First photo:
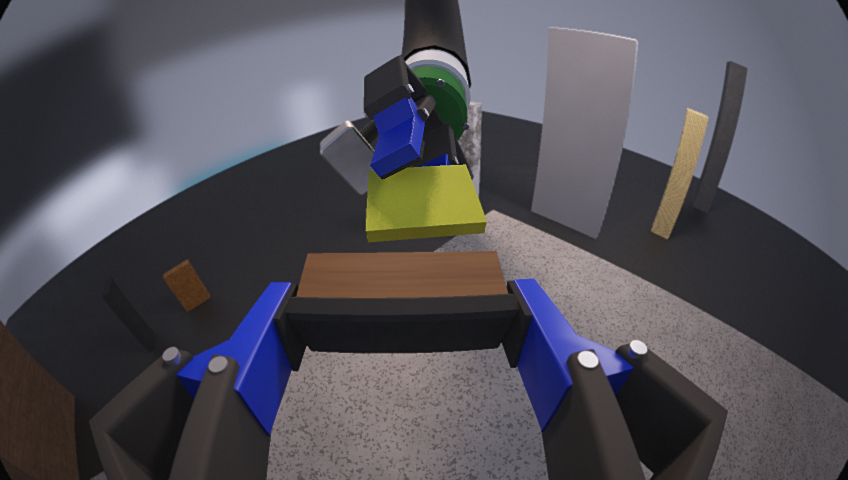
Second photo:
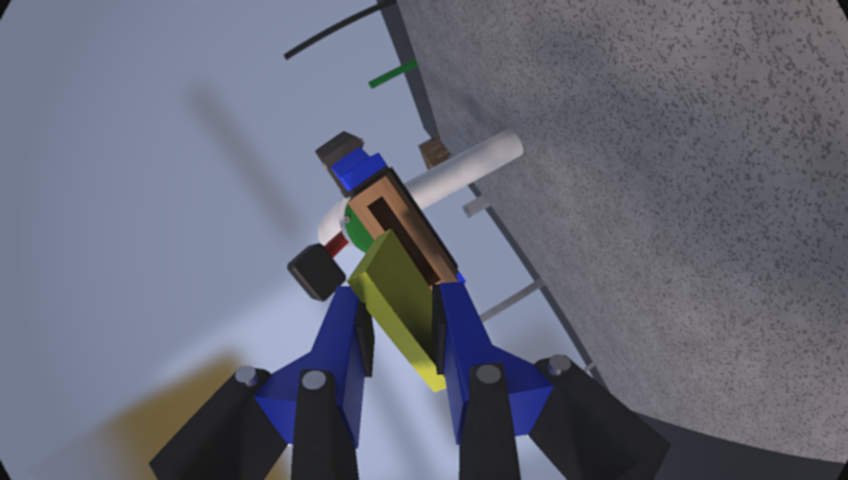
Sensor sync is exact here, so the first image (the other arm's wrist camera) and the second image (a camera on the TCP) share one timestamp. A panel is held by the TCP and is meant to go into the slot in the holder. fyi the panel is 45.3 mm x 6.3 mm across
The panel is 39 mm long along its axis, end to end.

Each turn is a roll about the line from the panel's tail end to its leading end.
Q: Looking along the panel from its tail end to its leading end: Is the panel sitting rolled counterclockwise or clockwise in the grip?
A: Counterclockwise
